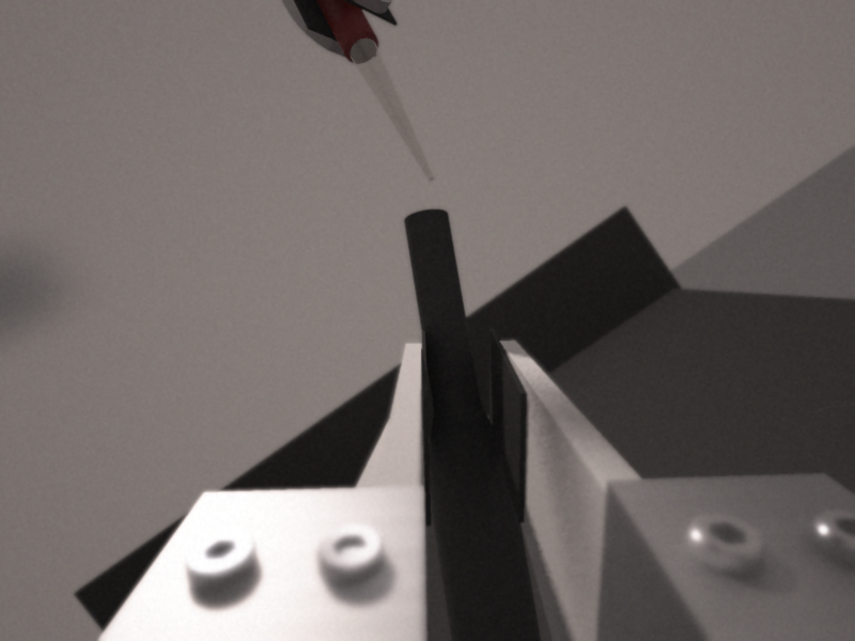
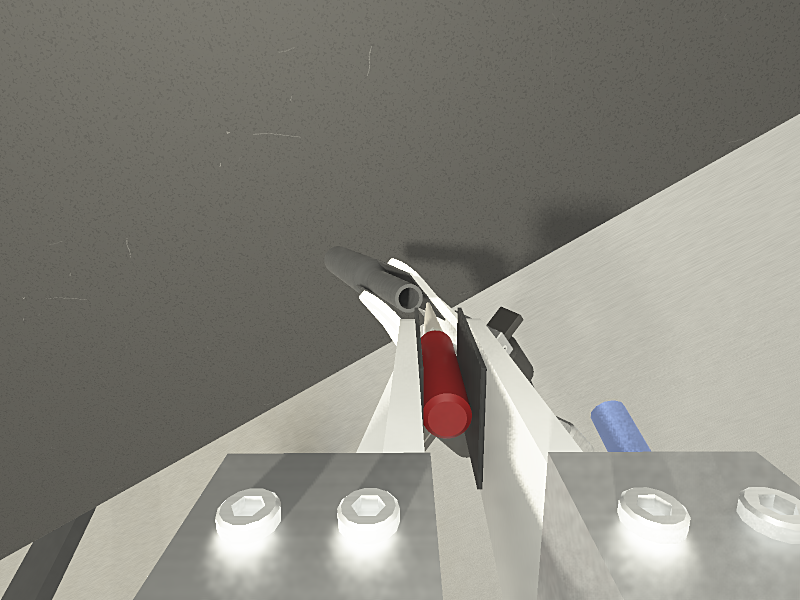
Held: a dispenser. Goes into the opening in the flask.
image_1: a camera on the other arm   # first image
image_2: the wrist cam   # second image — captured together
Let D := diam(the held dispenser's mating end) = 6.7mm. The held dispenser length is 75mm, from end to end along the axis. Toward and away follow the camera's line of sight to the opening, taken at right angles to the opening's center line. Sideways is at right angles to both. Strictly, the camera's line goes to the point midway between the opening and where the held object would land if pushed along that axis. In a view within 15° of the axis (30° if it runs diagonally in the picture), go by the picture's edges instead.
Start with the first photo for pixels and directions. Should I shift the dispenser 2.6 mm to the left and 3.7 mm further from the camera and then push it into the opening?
No. Swing the dispenser's rear end 16° to the right and 9° nearer to the camera, pivoting on its tip. Then make that move, and slide it straight in.

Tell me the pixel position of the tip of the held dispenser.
(431, 179)

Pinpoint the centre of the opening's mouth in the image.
(426, 217)

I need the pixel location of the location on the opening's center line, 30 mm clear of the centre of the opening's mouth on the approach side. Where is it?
(405, 93)

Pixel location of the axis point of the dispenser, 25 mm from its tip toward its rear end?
(386, 94)

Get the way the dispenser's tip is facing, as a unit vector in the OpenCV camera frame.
[0.41, 0.86, -0.29]

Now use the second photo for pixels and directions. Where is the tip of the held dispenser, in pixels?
(428, 304)

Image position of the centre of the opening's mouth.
(409, 298)

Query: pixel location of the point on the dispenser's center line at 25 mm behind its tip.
(432, 328)

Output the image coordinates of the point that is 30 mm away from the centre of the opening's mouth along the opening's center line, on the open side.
(442, 316)

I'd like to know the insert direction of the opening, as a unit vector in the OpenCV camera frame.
[-0.29, -0.17, 0.94]

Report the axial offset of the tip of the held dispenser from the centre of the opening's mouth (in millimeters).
6.9

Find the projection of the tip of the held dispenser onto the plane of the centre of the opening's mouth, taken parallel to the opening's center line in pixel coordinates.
(421, 300)

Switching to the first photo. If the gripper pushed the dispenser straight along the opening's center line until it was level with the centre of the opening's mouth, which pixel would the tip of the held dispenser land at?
(436, 209)

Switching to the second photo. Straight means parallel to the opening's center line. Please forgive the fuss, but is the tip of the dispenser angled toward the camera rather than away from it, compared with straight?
No

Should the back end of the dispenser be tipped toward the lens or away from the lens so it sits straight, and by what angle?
Away from the lens, 14°
